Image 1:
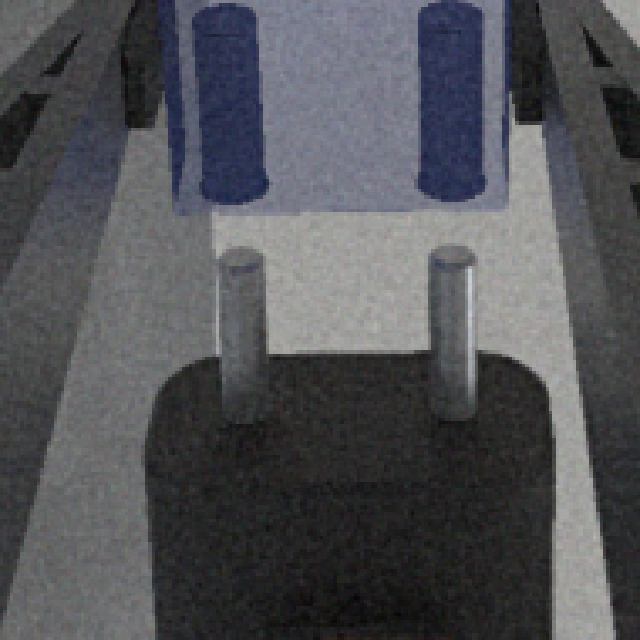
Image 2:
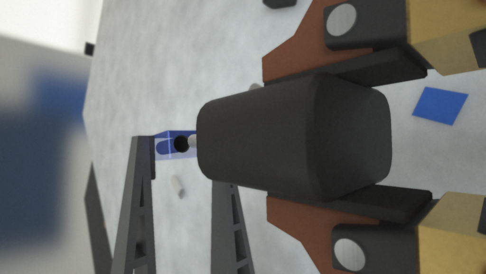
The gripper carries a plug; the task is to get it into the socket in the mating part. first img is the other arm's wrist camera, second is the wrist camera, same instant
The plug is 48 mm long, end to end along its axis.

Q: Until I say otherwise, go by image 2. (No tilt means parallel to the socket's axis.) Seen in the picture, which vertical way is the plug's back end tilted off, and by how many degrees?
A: Down, 5°
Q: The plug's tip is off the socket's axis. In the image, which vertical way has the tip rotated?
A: Up
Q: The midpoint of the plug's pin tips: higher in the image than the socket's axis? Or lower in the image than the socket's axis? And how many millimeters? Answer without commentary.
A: Higher, 0.1 mm
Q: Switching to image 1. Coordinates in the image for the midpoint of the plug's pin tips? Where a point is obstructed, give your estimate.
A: (346, 254)
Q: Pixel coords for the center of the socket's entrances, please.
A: (343, 183)
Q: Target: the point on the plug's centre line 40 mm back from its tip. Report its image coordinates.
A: (356, 621)
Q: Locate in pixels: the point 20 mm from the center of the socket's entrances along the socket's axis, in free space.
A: (349, 366)
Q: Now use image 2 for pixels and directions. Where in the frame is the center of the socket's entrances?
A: (205, 142)
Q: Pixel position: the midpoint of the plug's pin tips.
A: (217, 140)
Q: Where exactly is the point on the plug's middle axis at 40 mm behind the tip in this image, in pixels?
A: (324, 137)
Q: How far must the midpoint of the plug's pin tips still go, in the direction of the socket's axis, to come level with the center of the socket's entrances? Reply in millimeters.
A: 7.6 mm
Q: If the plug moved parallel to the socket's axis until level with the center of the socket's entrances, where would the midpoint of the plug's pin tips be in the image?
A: (205, 142)
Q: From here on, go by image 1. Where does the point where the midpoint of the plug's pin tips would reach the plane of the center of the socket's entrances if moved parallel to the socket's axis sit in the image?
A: (343, 182)
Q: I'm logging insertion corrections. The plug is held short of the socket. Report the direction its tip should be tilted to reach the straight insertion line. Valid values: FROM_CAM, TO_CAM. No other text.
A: TO_CAM
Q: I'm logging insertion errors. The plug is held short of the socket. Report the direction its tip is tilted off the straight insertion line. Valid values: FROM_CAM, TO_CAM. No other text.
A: FROM_CAM
